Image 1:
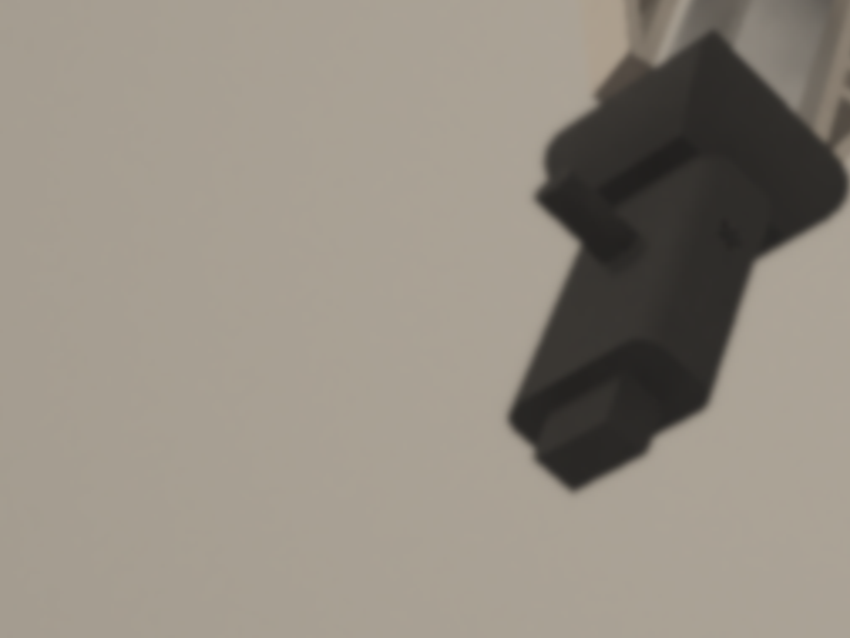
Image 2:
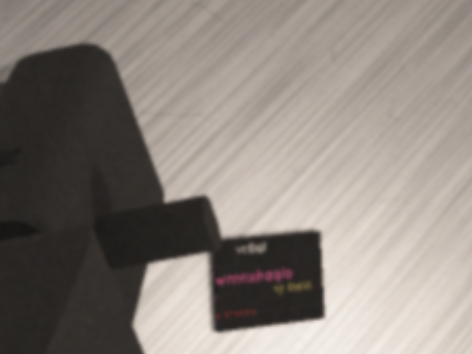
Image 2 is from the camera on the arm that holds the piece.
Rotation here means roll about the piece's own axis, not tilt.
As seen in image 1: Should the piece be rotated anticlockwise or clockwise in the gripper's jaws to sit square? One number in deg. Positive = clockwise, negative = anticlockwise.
-14
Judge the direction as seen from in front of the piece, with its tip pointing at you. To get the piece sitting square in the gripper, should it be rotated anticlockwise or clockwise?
Anticlockwise
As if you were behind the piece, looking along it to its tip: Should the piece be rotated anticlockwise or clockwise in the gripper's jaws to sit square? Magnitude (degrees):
Clockwise, 14°
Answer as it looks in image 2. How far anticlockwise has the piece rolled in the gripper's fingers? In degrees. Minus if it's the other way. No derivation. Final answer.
+14
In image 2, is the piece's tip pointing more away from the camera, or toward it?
Away
